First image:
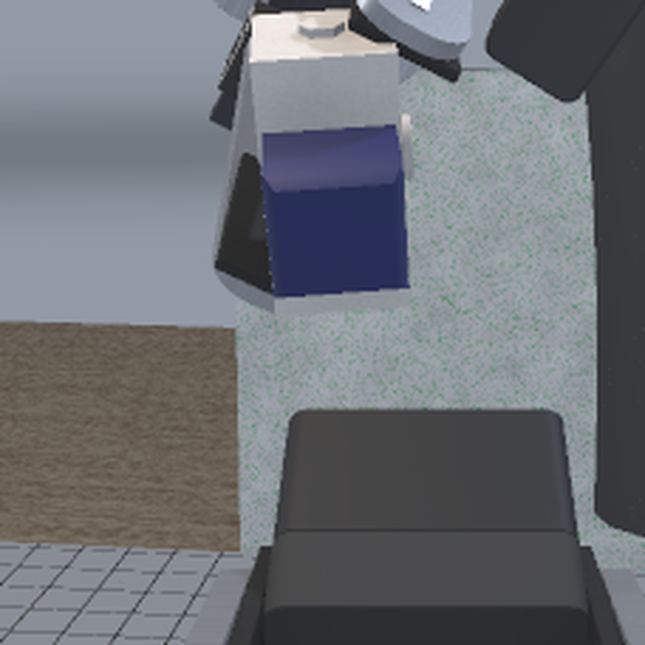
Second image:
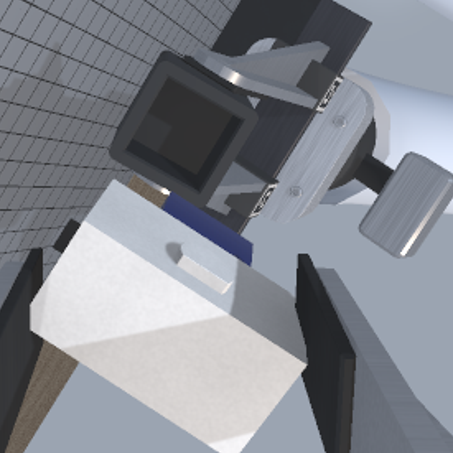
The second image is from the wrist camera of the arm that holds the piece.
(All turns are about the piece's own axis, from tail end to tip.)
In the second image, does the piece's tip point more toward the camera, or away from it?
Away
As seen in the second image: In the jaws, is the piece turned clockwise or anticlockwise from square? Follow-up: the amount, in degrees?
Clockwise, 31 deg
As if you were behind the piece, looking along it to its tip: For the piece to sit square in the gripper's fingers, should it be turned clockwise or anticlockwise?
Anticlockwise
